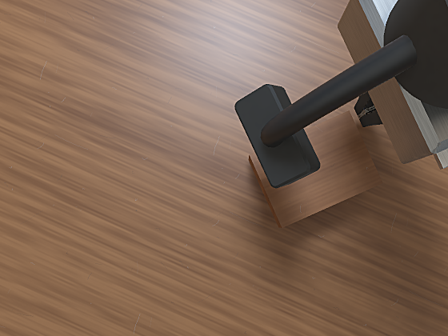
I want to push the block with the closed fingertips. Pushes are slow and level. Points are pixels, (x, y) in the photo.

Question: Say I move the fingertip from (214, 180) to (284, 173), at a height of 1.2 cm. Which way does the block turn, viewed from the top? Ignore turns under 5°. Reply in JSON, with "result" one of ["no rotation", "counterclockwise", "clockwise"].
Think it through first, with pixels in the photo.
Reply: In the photo, it goes mostly right.
The center of mass is at (312, 171).
The push's line passes through the center of mass.
Pushing right, through the center of mass, slides it with almost no turn.
Answer: {"result": "no rotation"}
